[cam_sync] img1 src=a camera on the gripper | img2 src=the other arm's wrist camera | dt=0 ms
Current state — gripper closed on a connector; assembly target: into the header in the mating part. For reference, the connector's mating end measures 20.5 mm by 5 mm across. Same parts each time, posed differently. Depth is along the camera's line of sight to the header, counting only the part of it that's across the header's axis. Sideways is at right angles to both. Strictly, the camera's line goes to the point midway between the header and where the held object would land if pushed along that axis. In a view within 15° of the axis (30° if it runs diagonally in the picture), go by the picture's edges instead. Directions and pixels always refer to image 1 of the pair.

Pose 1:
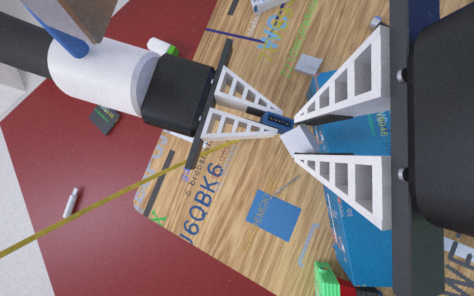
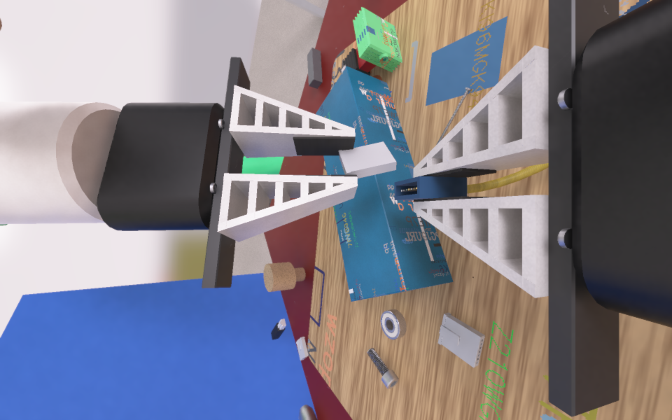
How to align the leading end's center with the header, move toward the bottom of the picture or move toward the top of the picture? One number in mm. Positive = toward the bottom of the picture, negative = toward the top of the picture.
-21.5
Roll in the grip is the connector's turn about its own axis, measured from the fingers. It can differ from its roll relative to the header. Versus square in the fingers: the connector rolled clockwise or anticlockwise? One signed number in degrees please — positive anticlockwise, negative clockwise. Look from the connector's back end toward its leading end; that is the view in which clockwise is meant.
29.4
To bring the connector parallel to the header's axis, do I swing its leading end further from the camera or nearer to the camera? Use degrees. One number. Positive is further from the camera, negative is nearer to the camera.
15.8
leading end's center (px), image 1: (287, 145)
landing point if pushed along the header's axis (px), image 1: (286, 146)
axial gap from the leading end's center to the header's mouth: 3.5 mm

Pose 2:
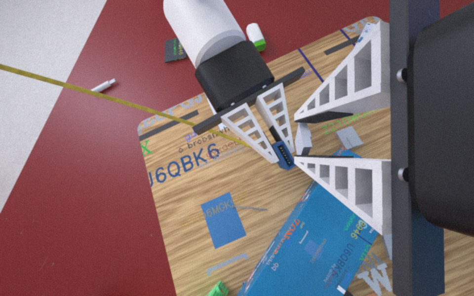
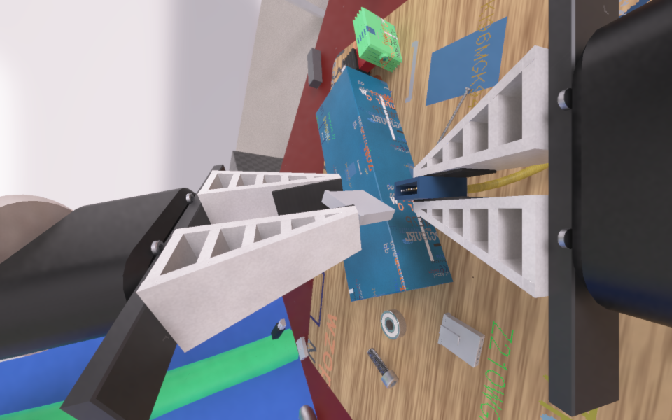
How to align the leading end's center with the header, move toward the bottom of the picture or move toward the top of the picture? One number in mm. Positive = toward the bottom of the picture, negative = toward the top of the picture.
3.3
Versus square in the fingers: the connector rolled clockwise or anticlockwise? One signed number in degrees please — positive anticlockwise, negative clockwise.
3.7
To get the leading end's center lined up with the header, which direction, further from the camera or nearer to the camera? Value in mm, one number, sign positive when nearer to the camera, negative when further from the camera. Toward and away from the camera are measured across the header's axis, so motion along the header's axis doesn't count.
6.4
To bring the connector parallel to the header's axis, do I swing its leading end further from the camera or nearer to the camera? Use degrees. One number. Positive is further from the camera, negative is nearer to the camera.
-14.0
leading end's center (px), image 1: (299, 152)
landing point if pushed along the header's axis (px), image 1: (292, 152)
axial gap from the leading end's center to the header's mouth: 14.7 mm

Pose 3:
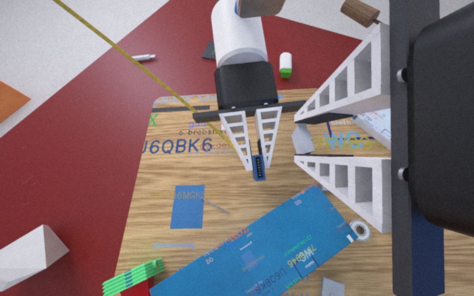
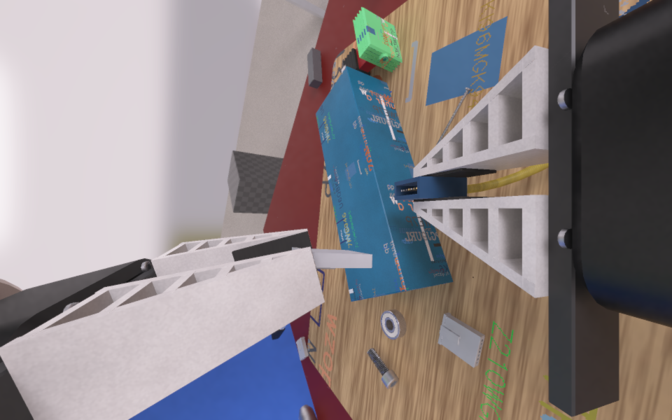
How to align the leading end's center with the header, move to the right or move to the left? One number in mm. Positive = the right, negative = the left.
-27.8
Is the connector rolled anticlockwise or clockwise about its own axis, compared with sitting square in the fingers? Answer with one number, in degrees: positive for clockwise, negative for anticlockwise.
-13.1
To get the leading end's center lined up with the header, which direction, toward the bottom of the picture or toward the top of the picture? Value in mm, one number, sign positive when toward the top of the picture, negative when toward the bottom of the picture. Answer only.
-17.7
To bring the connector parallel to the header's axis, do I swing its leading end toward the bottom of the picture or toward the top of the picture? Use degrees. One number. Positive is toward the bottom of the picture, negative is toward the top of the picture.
-10.9
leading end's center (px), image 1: (297, 146)
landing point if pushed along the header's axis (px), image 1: (287, 149)
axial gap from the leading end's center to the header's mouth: 28.2 mm

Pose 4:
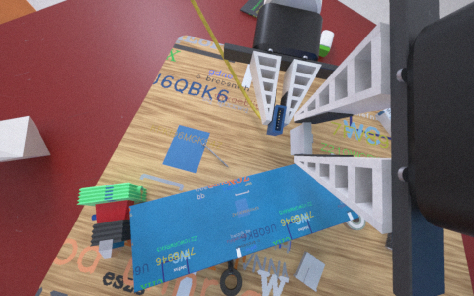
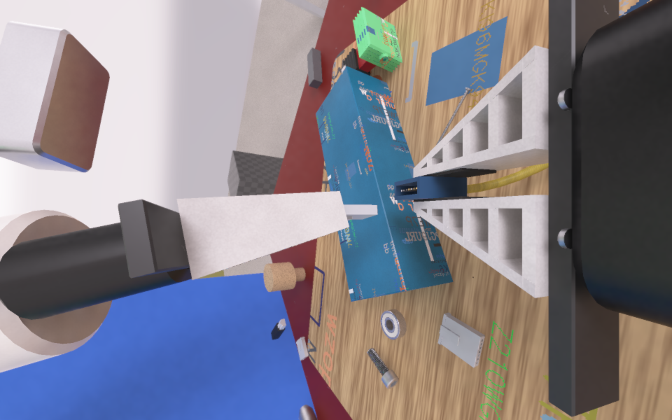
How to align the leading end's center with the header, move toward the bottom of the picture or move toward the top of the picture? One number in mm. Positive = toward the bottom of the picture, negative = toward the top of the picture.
-23.1
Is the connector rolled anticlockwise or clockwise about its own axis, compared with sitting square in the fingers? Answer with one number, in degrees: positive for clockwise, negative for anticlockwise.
0.0
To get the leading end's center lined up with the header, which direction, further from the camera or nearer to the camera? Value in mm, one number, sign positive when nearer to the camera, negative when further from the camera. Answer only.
0.1
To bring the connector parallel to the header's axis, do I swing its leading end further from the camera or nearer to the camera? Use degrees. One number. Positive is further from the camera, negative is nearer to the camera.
1.8
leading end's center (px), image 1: (293, 142)
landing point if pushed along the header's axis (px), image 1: (288, 143)
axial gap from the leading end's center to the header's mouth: 11.3 mm

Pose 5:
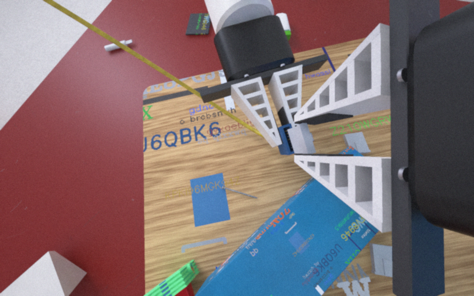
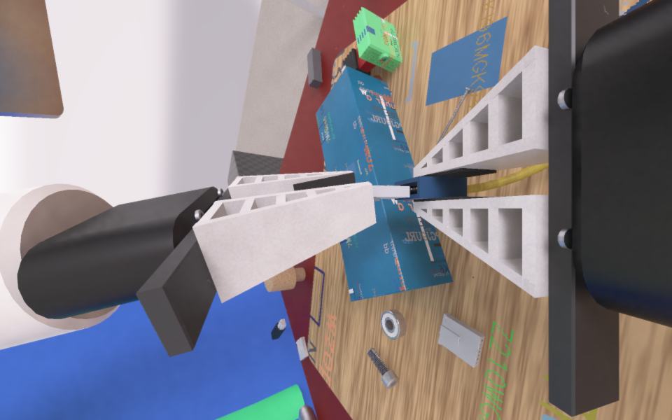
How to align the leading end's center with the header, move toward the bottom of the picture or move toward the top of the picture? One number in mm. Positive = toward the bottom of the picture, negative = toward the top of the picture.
-1.9
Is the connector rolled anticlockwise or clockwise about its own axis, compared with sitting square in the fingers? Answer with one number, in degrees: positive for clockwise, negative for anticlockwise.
-17.8
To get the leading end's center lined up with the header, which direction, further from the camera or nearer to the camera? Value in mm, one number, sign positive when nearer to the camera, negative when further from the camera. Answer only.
1.9
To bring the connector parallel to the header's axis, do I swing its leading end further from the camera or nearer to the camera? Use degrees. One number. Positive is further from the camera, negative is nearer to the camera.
0.0
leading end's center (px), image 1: (293, 140)
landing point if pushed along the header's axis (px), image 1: (292, 140)
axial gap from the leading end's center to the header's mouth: 2.2 mm

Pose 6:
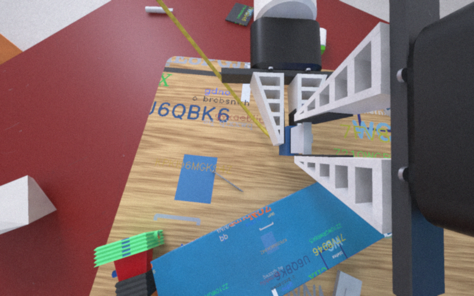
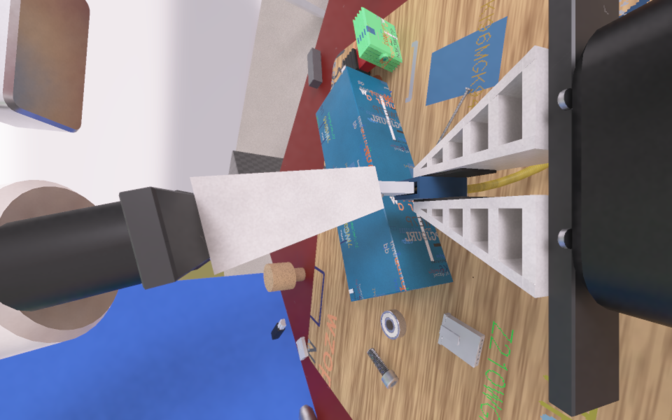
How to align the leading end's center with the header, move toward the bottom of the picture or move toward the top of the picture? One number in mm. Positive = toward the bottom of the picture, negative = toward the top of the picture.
0.0
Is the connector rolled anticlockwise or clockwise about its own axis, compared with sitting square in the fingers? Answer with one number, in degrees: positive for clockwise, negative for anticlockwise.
0.0
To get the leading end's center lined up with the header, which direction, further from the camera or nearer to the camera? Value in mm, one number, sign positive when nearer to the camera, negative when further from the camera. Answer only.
0.0
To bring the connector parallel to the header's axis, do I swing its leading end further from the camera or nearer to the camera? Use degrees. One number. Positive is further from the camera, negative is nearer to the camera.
0.0
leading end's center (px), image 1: (293, 140)
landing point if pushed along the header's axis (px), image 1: (293, 140)
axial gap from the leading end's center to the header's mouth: 1.2 mm
